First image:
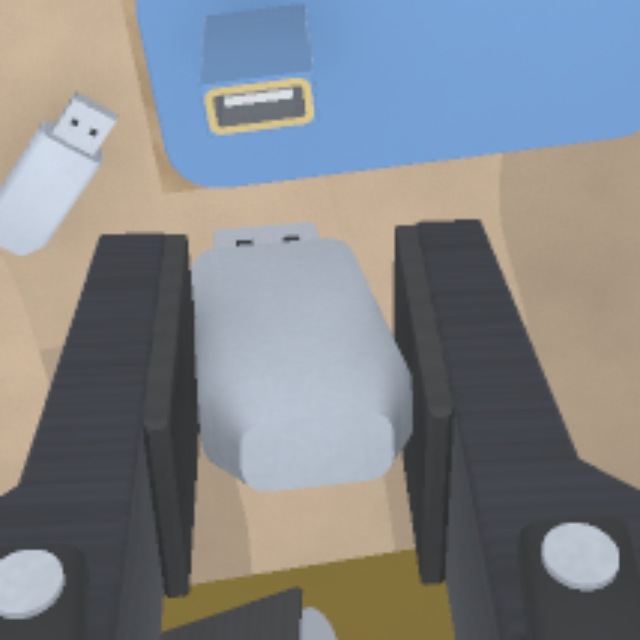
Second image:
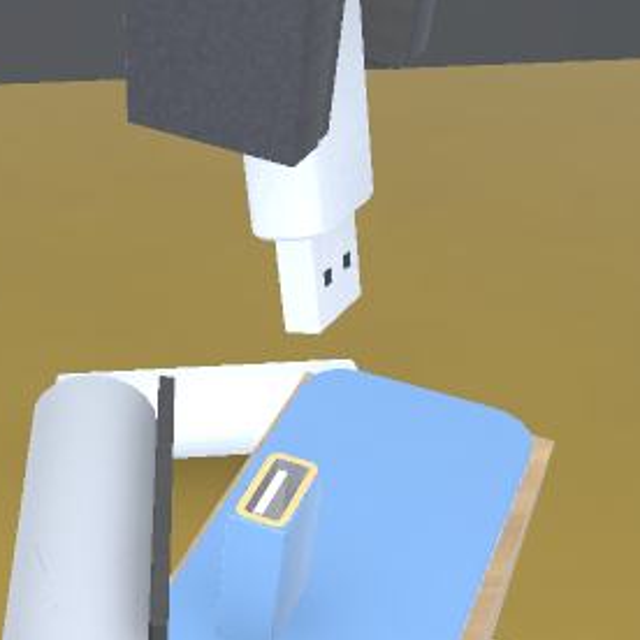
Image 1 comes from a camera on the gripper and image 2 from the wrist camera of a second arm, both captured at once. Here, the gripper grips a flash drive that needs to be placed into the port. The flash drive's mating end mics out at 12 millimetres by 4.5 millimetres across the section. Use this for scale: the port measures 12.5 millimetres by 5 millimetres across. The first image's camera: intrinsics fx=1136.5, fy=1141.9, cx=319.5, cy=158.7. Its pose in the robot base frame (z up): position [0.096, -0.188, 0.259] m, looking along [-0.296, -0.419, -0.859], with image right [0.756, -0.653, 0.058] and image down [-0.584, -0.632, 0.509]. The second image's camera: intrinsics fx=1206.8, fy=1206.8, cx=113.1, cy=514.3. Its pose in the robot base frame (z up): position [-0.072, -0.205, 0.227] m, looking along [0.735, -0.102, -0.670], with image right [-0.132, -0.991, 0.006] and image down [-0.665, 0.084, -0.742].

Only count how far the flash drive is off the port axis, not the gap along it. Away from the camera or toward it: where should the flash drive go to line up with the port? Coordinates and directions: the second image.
Away from it
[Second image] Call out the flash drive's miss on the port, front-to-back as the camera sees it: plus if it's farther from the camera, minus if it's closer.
-1.0 mm
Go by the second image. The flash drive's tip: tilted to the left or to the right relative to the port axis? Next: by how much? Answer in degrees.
13° right
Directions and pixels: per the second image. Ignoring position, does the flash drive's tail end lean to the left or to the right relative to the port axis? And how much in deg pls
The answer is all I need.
13° left
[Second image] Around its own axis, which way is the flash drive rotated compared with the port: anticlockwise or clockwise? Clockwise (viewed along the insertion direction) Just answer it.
clockwise
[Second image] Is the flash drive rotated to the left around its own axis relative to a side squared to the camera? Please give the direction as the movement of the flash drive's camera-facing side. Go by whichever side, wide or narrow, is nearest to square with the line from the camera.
yes
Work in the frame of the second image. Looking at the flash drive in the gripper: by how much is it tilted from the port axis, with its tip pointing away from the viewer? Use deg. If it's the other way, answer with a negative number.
-10
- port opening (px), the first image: (259, 106)
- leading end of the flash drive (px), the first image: (264, 243)
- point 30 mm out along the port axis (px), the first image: (262, 228)
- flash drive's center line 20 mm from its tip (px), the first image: (281, 308)
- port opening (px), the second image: (277, 488)
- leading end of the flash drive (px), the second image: (323, 314)
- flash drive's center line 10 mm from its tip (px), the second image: (316, 232)
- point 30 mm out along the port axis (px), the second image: (302, 298)
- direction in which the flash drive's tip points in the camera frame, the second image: [0.18, 0.85, 0.49]
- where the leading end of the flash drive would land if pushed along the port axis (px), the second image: (297, 496)
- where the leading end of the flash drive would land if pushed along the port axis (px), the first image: (261, 125)
